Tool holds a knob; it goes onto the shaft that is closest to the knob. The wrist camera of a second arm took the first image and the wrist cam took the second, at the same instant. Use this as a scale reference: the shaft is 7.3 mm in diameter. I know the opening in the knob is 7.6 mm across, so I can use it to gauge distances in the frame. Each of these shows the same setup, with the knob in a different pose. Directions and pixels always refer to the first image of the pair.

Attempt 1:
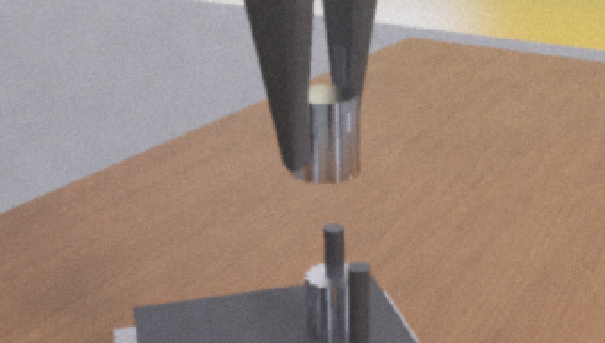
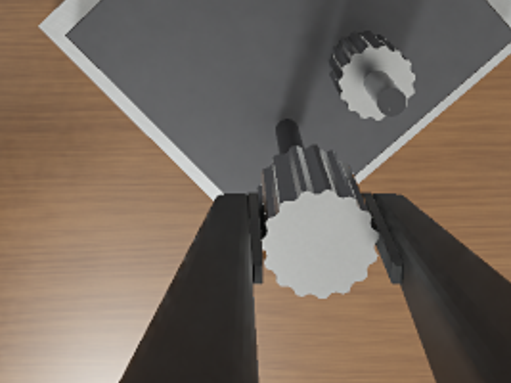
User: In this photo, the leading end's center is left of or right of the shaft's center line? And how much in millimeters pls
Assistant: left, 10 mm
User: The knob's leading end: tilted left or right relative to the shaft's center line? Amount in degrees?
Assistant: 0°
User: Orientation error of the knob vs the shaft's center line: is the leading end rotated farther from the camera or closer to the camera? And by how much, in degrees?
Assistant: 0°
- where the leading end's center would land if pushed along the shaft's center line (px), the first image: x=327, y=261

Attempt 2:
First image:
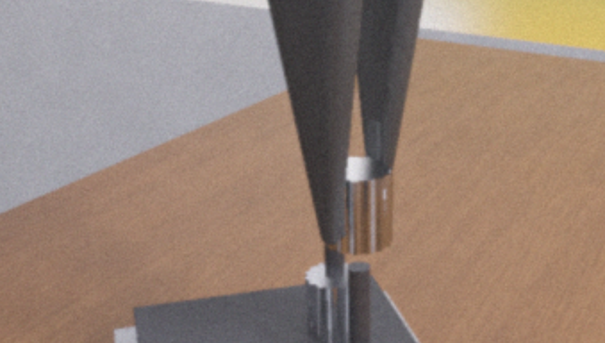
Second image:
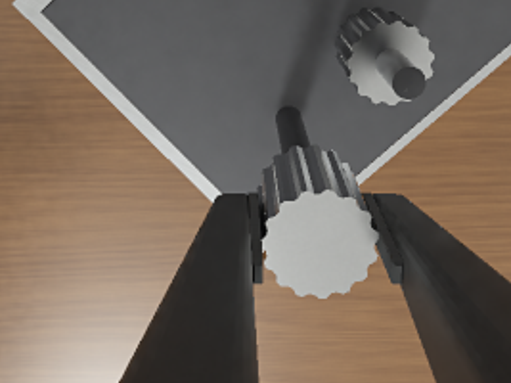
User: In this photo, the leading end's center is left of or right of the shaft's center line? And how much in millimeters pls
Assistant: 0 mm
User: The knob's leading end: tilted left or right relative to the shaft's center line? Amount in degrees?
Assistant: 0°
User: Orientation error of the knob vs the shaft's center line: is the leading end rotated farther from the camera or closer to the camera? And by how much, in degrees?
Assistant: 0°
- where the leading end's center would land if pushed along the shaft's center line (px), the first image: x=358, y=266

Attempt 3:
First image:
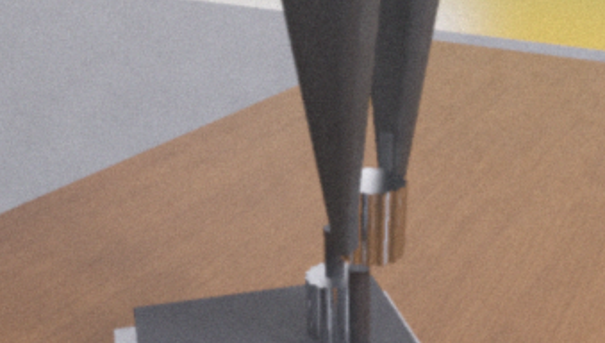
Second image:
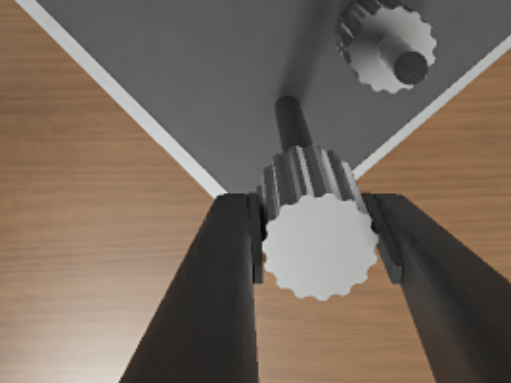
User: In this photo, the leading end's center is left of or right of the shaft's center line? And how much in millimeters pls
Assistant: right, 4 mm
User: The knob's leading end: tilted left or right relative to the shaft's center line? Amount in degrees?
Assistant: left, 2°
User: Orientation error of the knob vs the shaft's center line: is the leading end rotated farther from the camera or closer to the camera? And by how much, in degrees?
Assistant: farther, 1°
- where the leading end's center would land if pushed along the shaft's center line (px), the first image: x=370, y=268
